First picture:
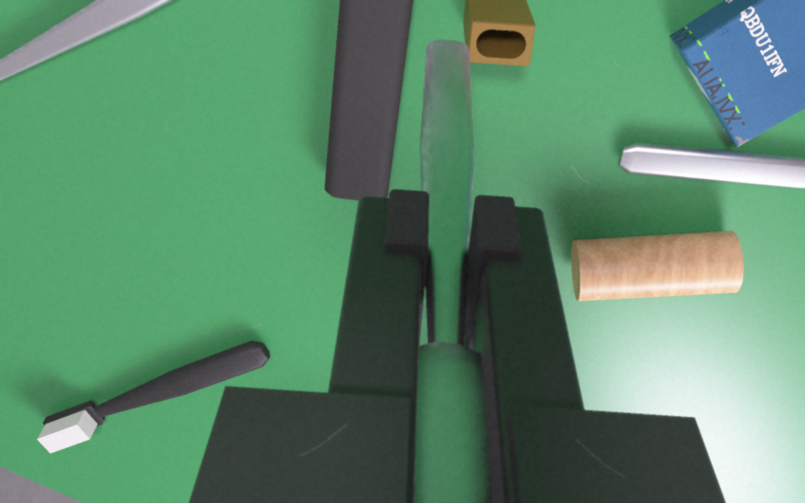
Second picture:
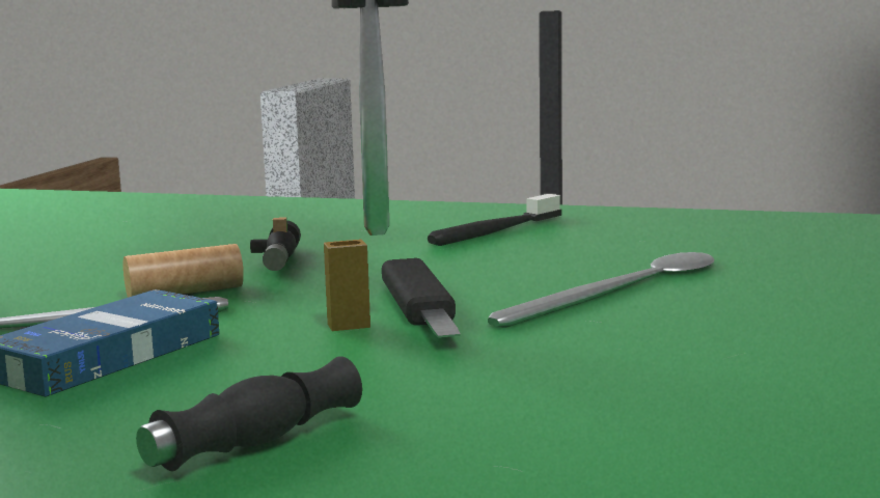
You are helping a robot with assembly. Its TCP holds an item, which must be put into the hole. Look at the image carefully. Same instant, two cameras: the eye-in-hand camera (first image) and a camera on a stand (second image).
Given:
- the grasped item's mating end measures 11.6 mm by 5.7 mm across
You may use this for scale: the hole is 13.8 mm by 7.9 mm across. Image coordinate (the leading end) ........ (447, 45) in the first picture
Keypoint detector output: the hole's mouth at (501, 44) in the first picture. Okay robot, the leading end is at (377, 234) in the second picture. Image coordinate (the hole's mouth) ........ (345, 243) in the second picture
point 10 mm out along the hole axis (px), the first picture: (503, 55)
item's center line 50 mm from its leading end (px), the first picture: (447, 125)
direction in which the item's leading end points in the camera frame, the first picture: [0.05, -0.57, 0.82]
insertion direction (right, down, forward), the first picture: [0.03, -0.53, 0.85]
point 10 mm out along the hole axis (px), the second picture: (344, 221)
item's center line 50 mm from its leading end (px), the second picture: (373, 122)
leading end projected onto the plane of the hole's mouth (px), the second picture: (377, 240)
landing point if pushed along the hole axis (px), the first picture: (447, 43)
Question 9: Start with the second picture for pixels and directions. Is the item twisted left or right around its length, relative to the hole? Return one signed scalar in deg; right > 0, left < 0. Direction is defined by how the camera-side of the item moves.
0
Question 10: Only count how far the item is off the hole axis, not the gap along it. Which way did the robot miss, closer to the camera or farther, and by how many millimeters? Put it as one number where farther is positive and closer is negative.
+3 mm
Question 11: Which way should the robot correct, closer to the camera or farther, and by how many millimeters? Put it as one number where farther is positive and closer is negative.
-3 mm
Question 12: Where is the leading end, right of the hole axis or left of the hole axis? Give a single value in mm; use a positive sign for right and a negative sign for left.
14
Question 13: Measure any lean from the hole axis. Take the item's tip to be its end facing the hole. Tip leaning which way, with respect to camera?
Toward the camera.
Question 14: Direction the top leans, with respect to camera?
Away from the camera.
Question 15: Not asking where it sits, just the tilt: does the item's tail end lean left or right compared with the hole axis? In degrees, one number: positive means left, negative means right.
0
